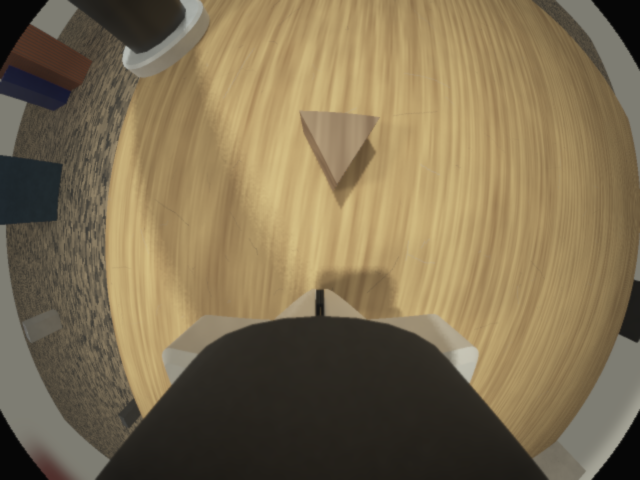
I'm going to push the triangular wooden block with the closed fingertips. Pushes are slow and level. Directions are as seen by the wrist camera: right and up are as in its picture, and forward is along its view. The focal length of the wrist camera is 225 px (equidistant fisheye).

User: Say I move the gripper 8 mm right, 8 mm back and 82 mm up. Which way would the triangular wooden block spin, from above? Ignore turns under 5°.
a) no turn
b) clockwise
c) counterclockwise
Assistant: a

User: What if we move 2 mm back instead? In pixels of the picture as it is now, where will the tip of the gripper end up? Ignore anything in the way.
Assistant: (320, 303)

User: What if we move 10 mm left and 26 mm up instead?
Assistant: (302, 260)

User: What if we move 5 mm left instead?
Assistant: (312, 301)
